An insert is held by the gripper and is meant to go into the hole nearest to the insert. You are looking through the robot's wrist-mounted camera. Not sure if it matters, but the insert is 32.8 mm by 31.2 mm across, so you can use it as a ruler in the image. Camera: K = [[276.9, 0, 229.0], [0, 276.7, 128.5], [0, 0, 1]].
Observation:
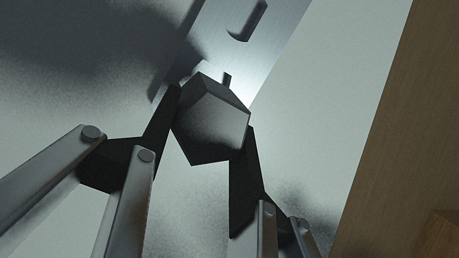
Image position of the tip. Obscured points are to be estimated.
(202, 101)

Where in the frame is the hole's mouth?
(206, 87)

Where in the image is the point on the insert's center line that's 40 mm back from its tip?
(209, 124)

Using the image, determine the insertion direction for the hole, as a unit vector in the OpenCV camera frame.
[-0.21, -0.31, 0.93]

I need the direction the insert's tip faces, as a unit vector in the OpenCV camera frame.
[-0.17, -0.33, 0.93]

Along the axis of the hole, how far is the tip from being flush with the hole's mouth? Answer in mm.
Unclear when looking along the axis: about 18 to 38 mm. A side view would settle it.

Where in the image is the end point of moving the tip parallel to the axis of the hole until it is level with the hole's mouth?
(196, 91)

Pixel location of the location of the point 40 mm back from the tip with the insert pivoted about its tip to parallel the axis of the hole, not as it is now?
(213, 121)

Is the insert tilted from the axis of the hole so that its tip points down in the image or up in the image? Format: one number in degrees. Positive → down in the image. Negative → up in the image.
-1

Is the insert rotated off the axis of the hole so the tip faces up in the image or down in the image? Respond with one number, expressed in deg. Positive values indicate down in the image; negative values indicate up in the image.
-1

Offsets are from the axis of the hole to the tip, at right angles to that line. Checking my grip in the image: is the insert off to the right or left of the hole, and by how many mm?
Left, 6.8 mm

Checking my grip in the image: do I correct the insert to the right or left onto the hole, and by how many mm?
Right, 6.8 mm

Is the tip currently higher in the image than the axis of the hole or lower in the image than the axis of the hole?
Lower

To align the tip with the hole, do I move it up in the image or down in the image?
Up

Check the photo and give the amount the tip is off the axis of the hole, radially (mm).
7.1 mm
